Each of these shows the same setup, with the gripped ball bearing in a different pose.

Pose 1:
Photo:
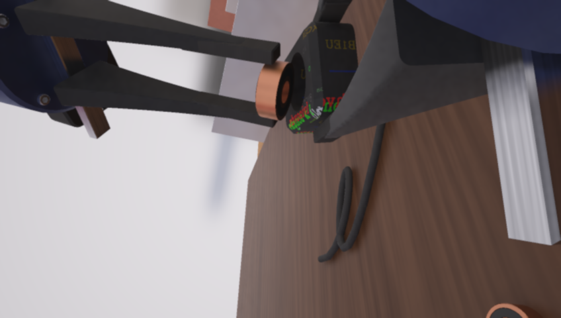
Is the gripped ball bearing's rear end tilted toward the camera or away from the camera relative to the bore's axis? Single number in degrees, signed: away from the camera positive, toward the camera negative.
32
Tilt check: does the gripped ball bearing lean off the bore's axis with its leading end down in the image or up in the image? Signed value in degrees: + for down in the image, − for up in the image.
10
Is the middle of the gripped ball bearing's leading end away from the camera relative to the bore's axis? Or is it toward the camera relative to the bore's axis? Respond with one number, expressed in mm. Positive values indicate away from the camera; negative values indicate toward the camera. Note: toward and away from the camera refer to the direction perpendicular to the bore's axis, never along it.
-5.7
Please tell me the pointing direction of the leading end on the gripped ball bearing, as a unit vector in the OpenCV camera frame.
[0.94, 0.23, -0.25]

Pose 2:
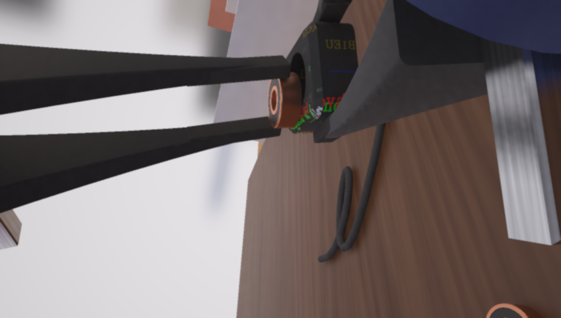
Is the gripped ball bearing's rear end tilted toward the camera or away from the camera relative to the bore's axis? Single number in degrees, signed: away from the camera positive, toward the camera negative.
-1
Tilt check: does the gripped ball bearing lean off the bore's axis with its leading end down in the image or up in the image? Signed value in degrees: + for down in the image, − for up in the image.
2
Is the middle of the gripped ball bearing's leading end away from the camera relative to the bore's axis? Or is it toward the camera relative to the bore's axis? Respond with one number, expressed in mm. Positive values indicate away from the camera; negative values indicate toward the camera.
0.2
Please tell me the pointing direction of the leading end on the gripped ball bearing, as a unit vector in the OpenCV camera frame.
[0.96, -0.02, 0.27]

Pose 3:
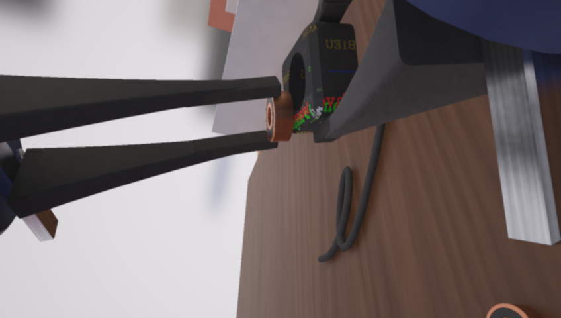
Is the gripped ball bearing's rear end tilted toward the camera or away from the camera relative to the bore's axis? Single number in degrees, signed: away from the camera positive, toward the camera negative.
2
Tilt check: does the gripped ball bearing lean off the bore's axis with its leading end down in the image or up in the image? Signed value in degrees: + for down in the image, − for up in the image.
1
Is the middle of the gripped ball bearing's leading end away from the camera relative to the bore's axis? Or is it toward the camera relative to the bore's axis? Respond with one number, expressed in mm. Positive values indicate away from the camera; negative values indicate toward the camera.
10.1
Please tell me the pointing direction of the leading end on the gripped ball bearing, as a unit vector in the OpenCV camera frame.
[0.97, -0.04, 0.22]

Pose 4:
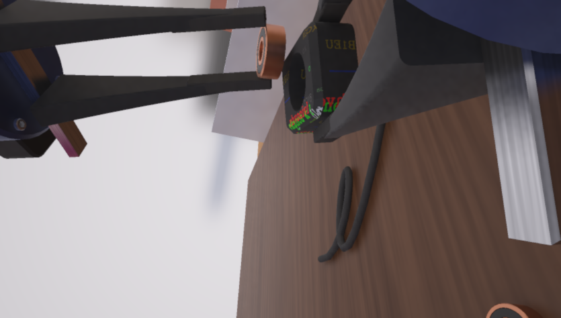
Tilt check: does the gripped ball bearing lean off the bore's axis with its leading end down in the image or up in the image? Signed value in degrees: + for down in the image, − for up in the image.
5
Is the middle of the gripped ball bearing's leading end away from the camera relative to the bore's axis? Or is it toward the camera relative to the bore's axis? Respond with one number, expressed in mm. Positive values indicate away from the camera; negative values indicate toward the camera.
13.2
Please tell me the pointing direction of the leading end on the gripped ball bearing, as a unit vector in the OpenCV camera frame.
[0.97, 0.03, 0.26]

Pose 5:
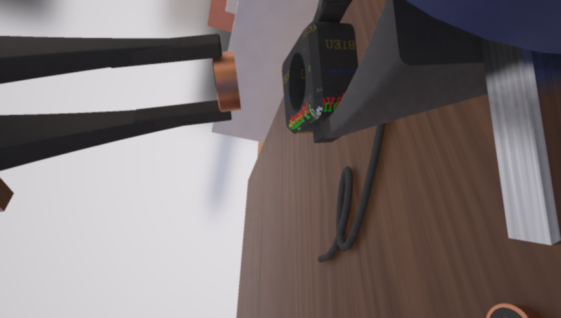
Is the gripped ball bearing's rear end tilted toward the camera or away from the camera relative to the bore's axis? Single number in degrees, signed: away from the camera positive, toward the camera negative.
6
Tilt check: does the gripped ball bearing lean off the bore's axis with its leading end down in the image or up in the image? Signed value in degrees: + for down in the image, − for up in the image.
-6
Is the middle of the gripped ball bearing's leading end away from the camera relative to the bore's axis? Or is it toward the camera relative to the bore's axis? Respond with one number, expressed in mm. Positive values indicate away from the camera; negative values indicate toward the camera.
0.0
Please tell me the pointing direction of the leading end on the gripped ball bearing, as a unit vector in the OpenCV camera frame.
[0.98, -0.13, 0.11]

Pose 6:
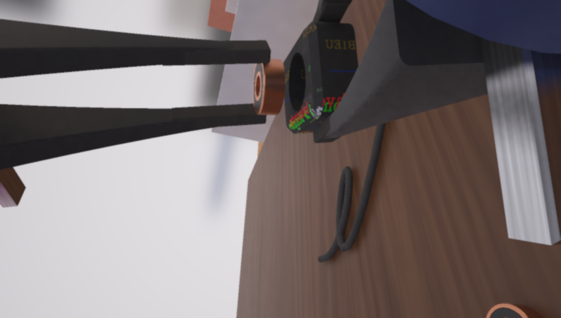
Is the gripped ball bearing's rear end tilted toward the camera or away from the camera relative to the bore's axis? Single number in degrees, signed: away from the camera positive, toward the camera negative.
-1
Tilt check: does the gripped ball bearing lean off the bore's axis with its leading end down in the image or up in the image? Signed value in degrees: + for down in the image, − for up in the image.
3
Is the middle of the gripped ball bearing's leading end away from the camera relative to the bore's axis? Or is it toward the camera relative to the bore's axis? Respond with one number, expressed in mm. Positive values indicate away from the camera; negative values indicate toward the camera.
1.0
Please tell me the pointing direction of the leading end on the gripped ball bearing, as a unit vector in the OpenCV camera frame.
[0.96, 0.00, 0.28]

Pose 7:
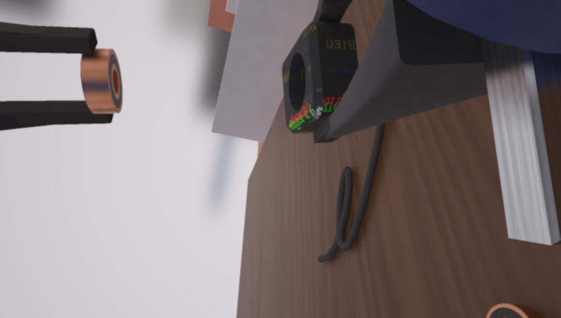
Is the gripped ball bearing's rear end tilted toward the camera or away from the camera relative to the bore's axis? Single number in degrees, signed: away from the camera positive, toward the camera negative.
0
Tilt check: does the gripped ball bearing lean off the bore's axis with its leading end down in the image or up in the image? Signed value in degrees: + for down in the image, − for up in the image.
0
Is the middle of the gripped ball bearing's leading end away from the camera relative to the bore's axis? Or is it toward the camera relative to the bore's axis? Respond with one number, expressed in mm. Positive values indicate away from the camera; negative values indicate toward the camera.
0.0
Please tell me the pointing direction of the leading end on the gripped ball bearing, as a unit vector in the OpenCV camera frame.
[0.97, -0.05, 0.24]

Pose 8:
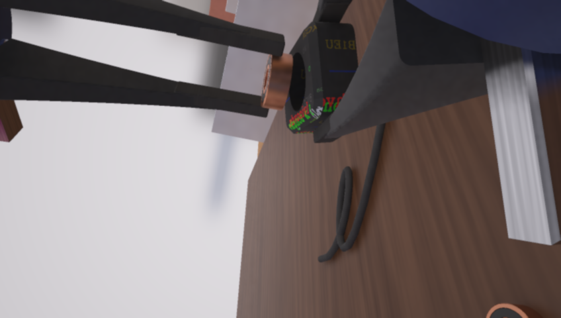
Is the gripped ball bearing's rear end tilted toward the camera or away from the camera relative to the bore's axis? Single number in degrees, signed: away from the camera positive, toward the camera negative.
6
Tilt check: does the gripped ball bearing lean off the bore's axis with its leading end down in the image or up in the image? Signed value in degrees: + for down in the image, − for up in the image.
10
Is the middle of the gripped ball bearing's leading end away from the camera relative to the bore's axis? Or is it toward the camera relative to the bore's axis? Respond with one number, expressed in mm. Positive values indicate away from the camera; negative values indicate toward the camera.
-0.3
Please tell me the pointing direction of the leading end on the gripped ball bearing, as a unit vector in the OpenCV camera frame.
[0.97, 0.14, 0.18]
